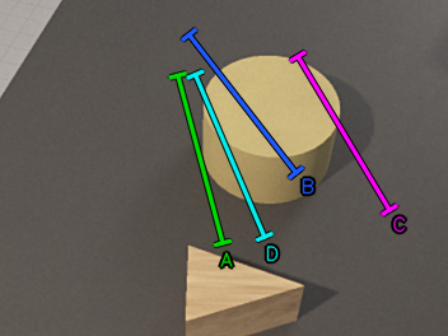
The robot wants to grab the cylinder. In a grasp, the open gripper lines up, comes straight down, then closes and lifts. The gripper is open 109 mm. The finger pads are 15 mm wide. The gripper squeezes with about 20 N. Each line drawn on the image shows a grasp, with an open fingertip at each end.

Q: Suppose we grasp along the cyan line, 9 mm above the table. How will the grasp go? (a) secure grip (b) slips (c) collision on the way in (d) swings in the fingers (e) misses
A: a
